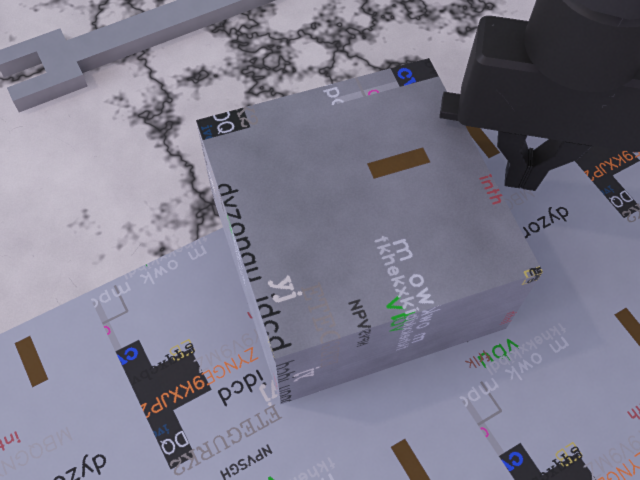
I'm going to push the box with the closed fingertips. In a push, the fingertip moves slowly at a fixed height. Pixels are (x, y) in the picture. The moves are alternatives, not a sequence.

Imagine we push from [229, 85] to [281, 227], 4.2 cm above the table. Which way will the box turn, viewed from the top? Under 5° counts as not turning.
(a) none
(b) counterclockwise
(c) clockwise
b

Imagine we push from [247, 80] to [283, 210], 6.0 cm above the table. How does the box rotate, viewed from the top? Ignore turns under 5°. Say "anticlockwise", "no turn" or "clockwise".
anticlockwise
